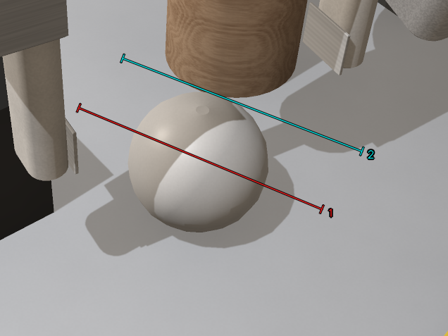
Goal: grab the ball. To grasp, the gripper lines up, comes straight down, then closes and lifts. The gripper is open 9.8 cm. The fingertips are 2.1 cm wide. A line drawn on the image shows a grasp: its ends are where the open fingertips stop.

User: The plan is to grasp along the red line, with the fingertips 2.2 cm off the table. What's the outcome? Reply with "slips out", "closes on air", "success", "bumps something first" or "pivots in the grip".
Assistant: success
